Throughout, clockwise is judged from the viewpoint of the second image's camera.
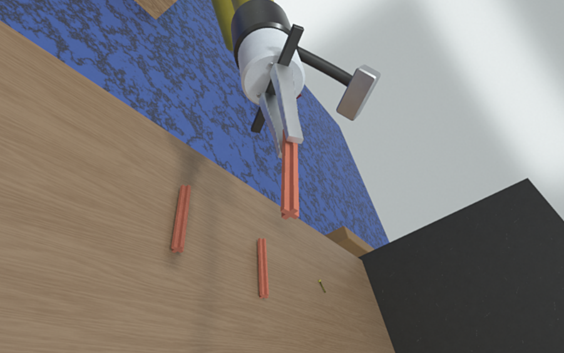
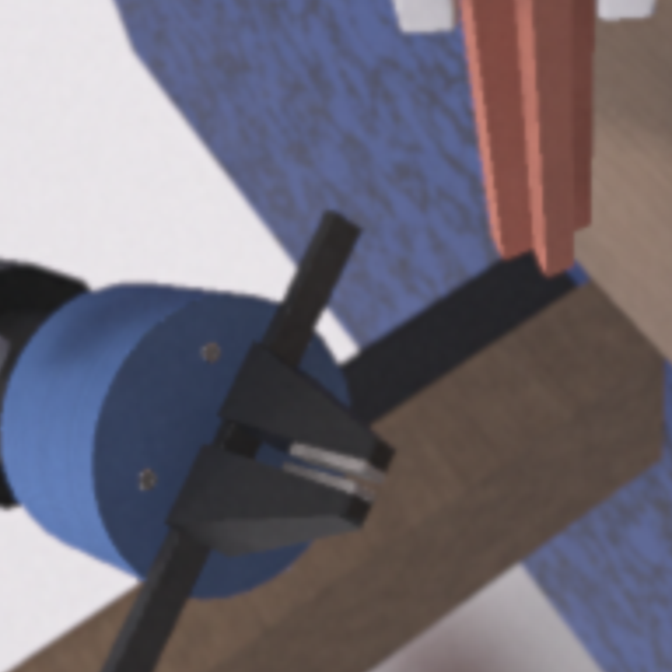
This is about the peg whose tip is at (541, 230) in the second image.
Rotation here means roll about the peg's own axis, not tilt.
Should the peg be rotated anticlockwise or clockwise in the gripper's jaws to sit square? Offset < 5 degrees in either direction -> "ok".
Clockwise
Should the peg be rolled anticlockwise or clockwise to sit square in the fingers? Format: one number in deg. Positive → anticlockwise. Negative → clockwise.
-18.4
